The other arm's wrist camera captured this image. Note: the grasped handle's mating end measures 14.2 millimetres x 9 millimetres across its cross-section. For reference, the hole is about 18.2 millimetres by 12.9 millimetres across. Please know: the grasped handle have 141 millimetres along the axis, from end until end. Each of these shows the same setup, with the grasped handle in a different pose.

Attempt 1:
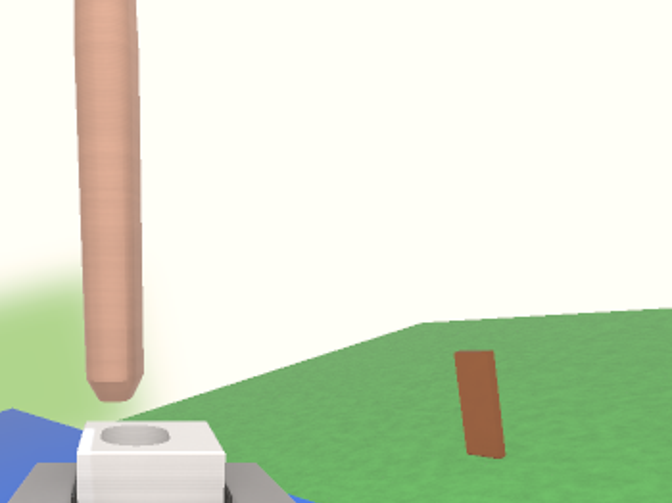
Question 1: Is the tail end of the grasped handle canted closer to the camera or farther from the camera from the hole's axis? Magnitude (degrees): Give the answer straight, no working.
0°
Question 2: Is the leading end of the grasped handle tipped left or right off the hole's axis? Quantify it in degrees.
Right, 1°
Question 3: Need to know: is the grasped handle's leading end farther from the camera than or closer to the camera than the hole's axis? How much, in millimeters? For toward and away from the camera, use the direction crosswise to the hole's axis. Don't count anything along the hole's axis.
Closer, 3.1 mm
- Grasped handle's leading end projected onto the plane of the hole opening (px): [116, 438]

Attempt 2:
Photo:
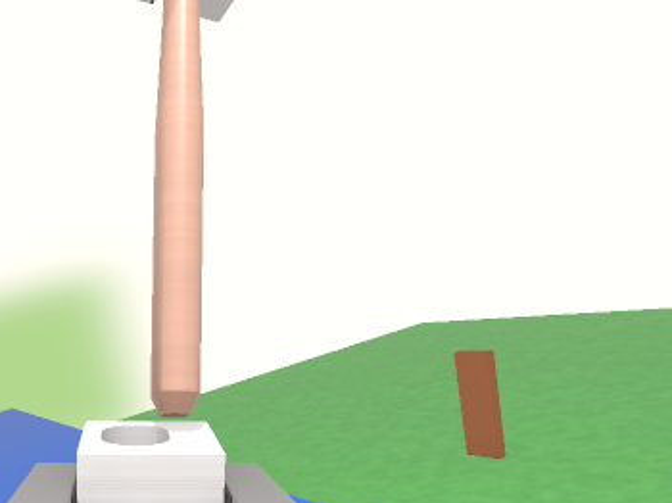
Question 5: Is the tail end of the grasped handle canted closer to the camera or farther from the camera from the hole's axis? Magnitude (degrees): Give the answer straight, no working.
Farther, 17°
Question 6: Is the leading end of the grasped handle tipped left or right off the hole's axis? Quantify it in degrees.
0°
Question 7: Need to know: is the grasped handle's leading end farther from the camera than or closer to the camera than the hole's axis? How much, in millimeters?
Farther, 6.8 mm
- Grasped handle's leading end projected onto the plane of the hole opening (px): [174, 427]

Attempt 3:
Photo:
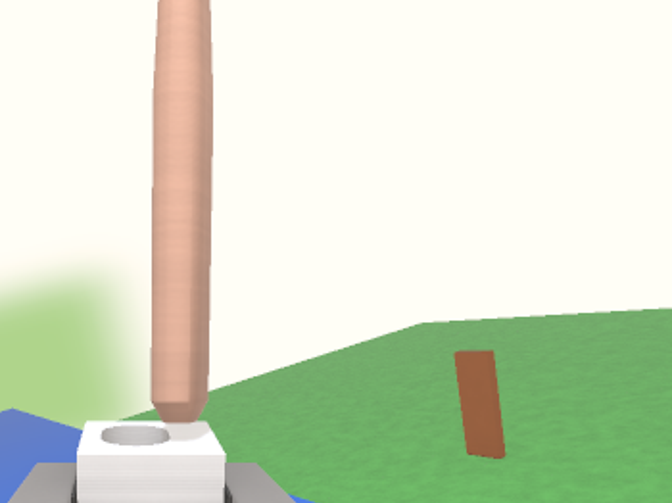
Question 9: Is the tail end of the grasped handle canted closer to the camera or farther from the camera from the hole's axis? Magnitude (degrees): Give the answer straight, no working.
Farther, 6°
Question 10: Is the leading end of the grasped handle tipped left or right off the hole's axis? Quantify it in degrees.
0°
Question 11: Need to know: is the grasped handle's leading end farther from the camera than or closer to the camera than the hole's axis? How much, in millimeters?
0.0 mm
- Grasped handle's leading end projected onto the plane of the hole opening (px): [179, 435]
